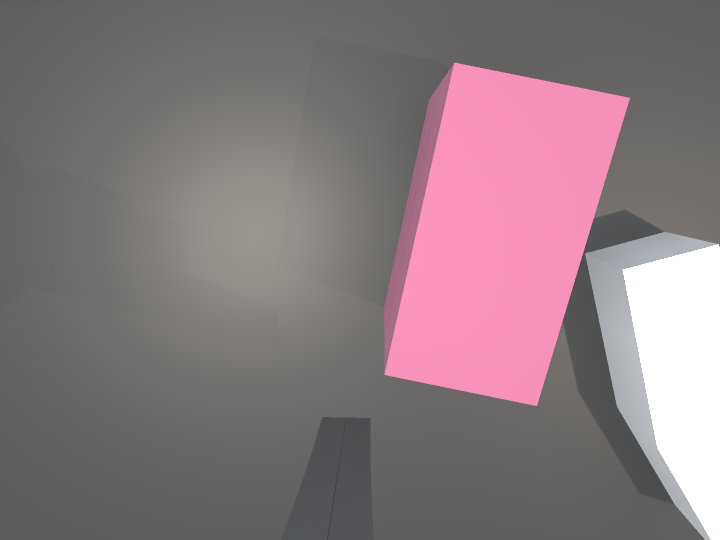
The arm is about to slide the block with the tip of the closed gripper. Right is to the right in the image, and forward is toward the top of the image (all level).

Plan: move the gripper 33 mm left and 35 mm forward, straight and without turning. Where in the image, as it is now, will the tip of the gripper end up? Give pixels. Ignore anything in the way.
(224, 315)

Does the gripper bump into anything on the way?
No

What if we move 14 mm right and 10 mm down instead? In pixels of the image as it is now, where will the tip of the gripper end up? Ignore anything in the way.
(396, 418)

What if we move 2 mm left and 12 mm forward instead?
(338, 396)

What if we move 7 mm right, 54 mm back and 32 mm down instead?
(373, 520)

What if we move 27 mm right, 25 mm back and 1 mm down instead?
(440, 512)
